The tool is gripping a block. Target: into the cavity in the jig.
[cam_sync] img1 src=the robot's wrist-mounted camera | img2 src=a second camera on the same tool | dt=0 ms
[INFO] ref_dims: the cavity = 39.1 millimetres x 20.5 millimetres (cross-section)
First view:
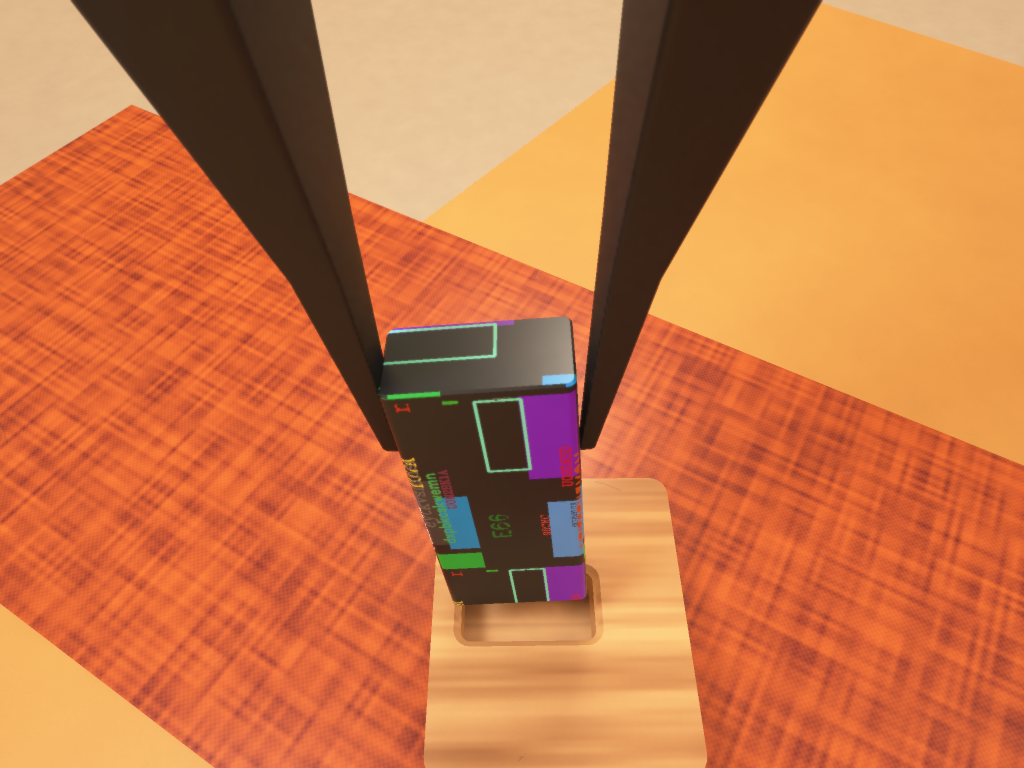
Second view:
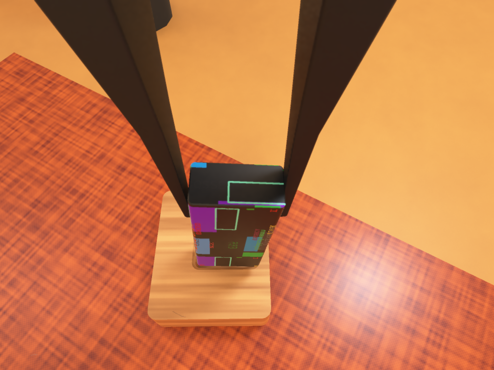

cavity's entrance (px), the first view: [528, 603]
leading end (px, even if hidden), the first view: [519, 571]
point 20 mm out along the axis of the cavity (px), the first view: [528, 576]
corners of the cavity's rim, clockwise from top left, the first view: [462, 571], [592, 569], [597, 637], [460, 639]
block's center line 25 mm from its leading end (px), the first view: [510, 526]
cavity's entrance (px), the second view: [225, 251]
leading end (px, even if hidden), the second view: [228, 251]
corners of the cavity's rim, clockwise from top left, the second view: [196, 236], [255, 236], [256, 266], [194, 266]
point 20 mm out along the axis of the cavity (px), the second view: [223, 239]
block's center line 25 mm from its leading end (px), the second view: [230, 237]
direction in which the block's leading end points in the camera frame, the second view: [-0.09, 0.46, 0.88]
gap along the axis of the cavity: 12.1 mm
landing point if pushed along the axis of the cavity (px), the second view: [229, 257]
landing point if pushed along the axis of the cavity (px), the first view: [519, 588]
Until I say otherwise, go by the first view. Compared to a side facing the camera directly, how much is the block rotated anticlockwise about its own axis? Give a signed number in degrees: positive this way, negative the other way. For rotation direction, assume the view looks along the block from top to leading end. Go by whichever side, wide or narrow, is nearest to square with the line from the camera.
-10
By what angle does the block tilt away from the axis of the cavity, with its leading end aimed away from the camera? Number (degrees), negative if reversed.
-4
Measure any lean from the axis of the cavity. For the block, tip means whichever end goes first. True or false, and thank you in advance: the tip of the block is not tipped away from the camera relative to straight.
True
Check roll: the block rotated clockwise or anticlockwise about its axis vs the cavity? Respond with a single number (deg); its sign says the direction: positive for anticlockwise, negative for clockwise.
0
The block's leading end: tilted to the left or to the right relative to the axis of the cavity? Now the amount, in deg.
right, 5°
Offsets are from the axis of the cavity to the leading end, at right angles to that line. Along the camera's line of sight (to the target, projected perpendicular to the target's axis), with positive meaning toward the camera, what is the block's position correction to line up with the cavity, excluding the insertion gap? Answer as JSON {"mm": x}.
{"mm": 4.5}
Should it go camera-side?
Yes.
